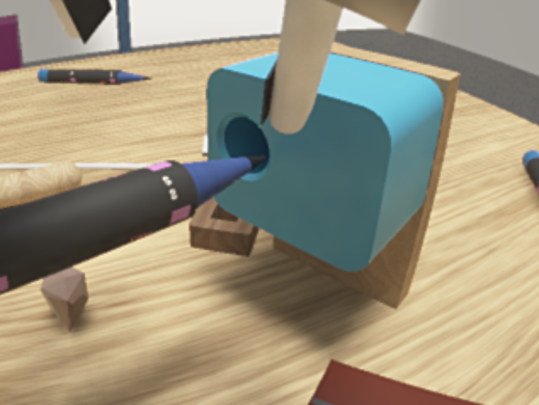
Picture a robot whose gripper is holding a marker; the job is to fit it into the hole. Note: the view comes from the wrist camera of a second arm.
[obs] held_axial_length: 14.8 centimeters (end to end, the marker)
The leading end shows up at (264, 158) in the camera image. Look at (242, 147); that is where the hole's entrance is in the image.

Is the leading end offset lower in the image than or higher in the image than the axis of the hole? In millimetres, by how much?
Lower, 6.9 mm

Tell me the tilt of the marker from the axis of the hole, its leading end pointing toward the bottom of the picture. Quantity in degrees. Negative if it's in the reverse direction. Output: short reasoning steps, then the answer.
Leading end at (264, 158)
50 mm back along its center line: (144, 201)
If it were straight, that would be at (146, 219)
The difference has a component of 16.5 px toward the top of the picture
At about 3.73 px/mm, that's 16.5 / 3.73 = 4.4 mm
Its rear end leans asin(4.4 / 50) = 5° that way, so its leading end points toward the bottom of the picture
=> 5

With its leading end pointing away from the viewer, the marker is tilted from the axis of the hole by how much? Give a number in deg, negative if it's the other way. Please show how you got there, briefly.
Leading end at (264, 158)
50 mm back along its center line: (144, 201)
If it were straight, that would be at (146, 219)
The difference has a component of 5.4 px toward the viewer
At about 1.73 px/mm, that's 5.4 / 1.73 = 3.1 mm
Its rear end leans asin(3.1 / 50) = 4° that way, so its leading end points away from the viewer
=> 4

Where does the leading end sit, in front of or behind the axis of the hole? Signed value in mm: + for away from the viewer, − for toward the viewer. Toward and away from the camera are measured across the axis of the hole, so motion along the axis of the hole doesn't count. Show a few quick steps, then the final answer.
Leading end at (264, 158), hole at (242, 147)
Gap along the axis ≈ 2.4 mm
Pushed straight in, it lands at (268, 156)
Its miss has a component of 19.8 px toward the viewer
Scale that way ≈ 1.96 px/mm
Offset = 19.8 / 1.96 = 10.1 mm
=> -10.1

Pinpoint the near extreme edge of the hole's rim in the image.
(261, 137)

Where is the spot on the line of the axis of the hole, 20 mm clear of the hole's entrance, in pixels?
(201, 166)

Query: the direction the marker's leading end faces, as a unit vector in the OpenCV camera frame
[0.67, -0.22, 0.71]
